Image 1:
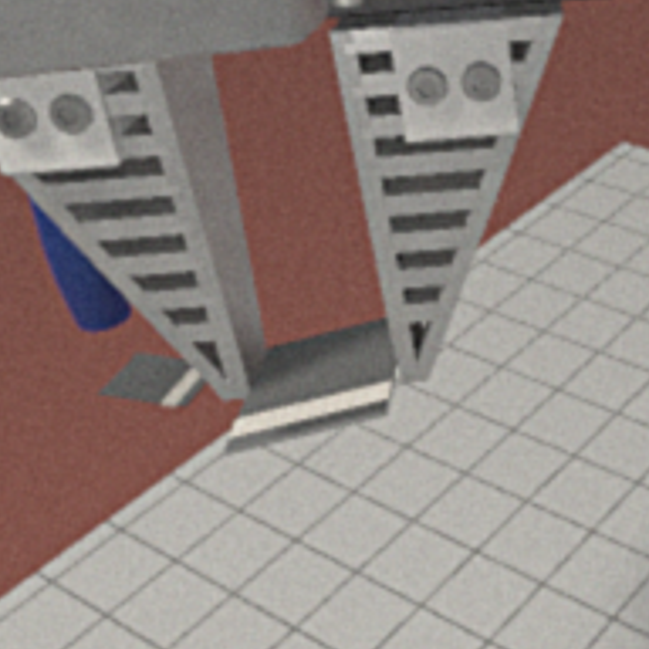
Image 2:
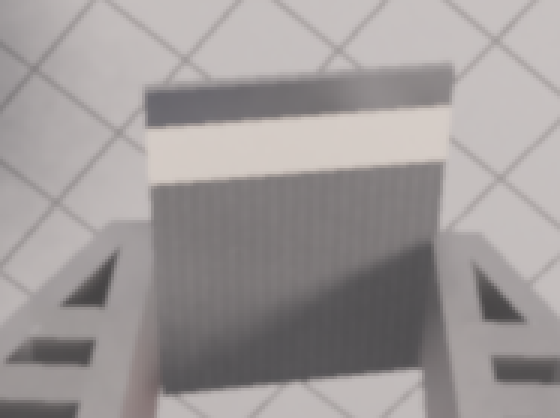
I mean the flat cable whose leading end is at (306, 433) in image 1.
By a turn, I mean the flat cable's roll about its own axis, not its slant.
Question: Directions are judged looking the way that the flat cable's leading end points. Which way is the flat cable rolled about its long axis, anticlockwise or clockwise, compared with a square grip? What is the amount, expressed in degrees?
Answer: clockwise, 9°
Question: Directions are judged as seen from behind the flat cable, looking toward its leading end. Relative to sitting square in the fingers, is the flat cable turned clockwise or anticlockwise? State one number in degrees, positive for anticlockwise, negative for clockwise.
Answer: -9
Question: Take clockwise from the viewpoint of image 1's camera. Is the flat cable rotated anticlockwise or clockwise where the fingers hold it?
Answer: anticlockwise
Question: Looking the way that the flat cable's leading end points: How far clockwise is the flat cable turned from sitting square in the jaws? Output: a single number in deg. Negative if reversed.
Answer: 9
